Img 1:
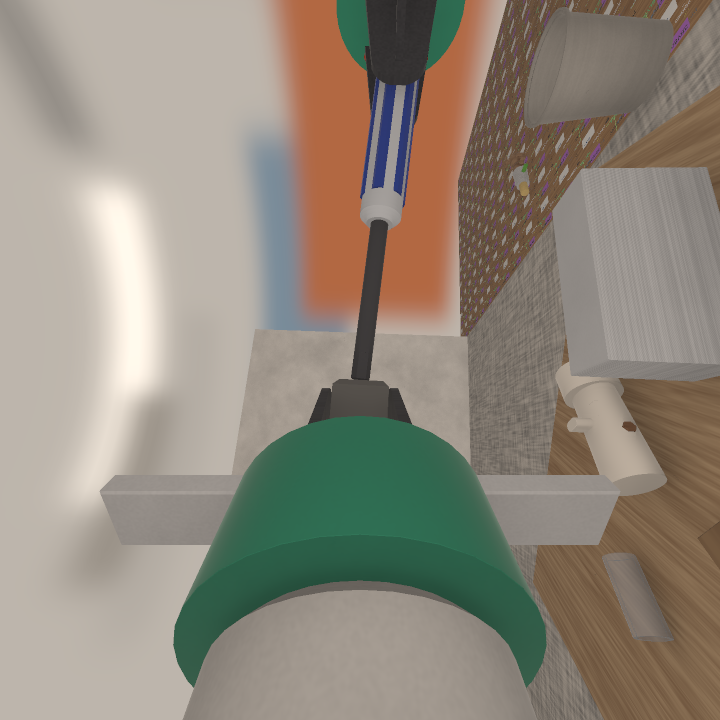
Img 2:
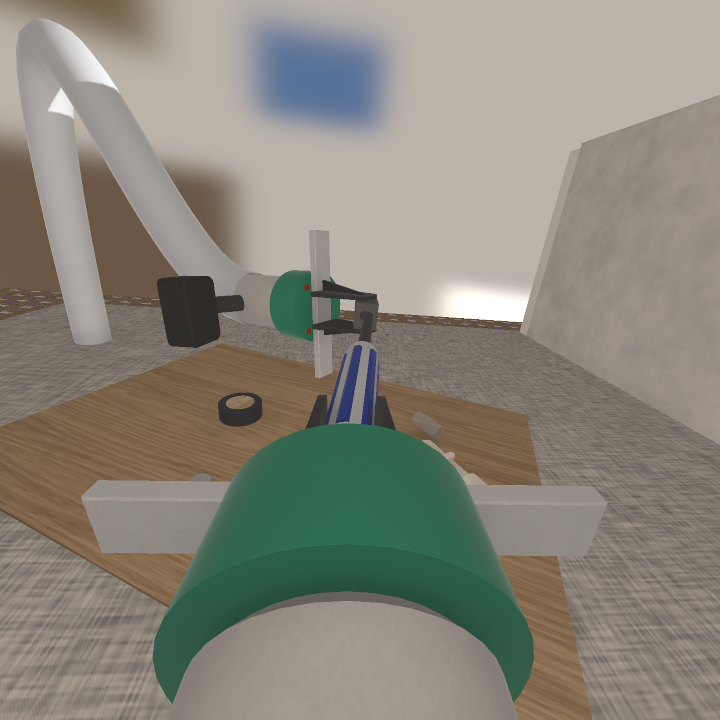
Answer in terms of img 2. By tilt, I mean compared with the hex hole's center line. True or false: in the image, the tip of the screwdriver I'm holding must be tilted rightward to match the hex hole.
False
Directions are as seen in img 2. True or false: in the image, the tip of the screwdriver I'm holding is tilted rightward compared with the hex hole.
True
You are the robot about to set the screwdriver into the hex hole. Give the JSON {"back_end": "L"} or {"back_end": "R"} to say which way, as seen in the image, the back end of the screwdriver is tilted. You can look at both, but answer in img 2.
{"back_end": "L"}
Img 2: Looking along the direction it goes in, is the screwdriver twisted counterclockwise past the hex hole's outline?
Yes.
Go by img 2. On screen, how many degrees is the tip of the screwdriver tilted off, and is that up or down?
3°, up
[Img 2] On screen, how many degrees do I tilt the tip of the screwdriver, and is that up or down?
3°, down
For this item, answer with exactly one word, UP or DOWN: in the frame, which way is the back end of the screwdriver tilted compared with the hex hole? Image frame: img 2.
DOWN
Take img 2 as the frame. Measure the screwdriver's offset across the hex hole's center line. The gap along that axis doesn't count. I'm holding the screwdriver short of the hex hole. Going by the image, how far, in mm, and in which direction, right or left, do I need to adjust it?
3 mm, left
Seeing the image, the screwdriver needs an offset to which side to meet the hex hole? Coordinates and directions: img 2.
The left
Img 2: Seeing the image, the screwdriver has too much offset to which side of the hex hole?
The right
